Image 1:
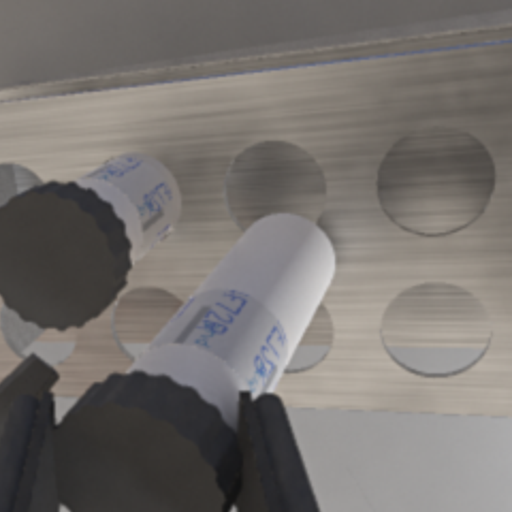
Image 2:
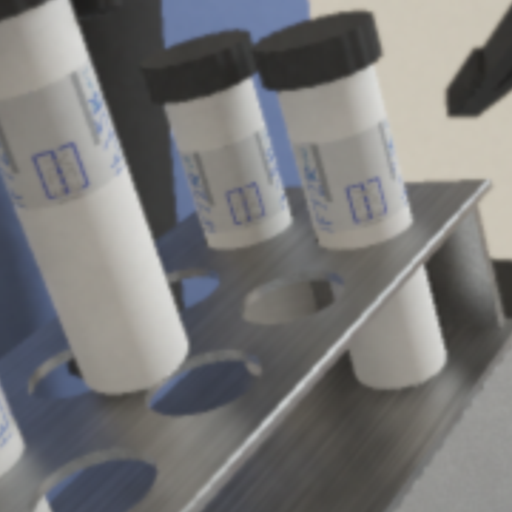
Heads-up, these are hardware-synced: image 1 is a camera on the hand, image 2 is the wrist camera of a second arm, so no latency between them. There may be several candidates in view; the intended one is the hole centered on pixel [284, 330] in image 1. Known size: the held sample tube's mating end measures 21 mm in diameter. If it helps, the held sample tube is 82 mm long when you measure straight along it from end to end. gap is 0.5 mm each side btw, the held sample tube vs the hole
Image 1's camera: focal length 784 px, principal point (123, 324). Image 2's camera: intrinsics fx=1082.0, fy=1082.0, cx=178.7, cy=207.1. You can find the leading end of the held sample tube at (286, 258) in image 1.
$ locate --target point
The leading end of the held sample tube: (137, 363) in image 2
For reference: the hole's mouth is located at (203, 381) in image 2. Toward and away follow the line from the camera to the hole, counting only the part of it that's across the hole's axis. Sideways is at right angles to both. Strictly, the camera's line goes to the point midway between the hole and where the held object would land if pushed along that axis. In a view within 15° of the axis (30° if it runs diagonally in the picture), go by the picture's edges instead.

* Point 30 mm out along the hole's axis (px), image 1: (256, 390)
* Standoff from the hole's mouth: 1.1 mm
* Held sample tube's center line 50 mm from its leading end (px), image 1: (210, 370)
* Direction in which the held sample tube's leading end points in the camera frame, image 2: [0.29, 0.87, 0.41]

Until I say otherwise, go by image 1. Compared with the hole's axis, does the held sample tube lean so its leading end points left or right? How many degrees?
Right, 2.2°

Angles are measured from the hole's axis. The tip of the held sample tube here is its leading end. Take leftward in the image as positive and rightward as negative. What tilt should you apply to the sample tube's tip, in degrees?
2.2°

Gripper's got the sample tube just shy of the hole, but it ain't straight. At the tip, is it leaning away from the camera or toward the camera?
Toward

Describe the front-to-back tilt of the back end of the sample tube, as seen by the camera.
Leaning away from the camera
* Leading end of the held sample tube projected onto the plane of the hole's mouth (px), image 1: (287, 256)
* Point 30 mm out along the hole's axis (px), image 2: (153, 232)

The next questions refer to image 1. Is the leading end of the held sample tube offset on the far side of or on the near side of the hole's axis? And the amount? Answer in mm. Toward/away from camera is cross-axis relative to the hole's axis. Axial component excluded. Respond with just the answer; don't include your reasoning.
Near side, 16.2 mm

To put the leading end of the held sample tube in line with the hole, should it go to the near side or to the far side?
Far side
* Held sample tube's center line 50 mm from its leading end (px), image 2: (49, 130)

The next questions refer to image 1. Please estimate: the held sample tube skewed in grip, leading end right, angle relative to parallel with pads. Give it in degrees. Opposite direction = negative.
+23.6
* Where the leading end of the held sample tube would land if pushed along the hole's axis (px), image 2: (138, 368)

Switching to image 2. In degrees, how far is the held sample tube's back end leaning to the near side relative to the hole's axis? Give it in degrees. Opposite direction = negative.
+6.0

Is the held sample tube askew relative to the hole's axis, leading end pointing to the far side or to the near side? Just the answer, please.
Far side
